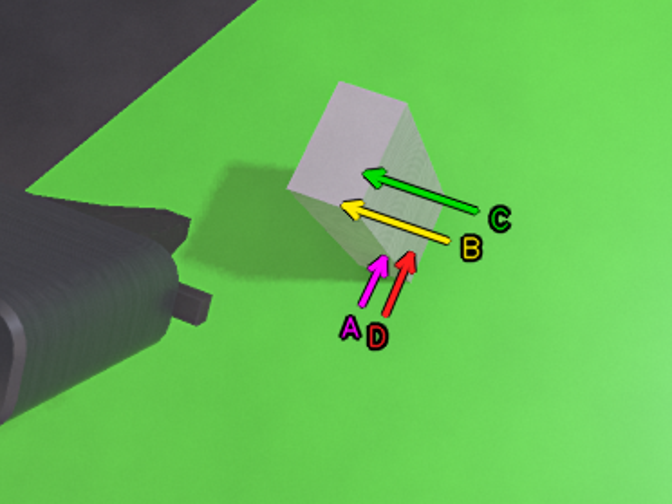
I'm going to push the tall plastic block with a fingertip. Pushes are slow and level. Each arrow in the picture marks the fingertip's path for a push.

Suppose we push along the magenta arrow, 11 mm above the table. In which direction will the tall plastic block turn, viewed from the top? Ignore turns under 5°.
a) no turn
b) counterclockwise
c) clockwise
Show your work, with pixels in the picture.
The push goes from (361, 304) to (383, 258).
In the picture, it goes mostly up.
The center of mass is at (379, 194). Projected to the push's height, it's at (399, 225).
The push's line passes through the center of mass.
Pushing up, through the center of mass, slides it with almost no turn.
Answer: a
